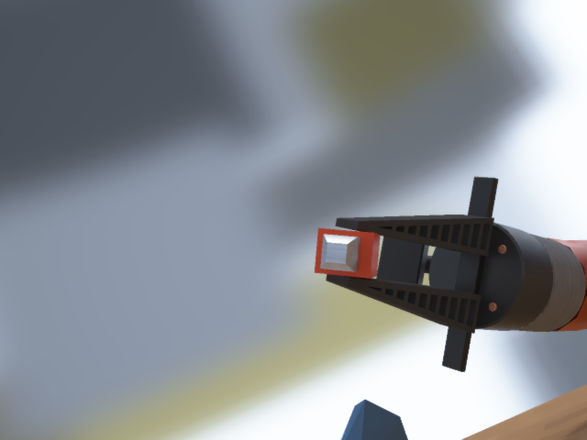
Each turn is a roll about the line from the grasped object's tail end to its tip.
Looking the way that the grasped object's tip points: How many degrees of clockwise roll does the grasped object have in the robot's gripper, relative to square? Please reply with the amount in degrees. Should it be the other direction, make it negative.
5
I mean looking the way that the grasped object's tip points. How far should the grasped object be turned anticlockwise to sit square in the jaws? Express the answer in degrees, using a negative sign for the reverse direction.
5
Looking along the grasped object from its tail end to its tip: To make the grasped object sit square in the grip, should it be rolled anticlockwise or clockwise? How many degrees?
Anticlockwise, 5°
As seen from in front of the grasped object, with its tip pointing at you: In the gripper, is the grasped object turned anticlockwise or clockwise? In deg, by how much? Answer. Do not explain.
Anticlockwise, 5°
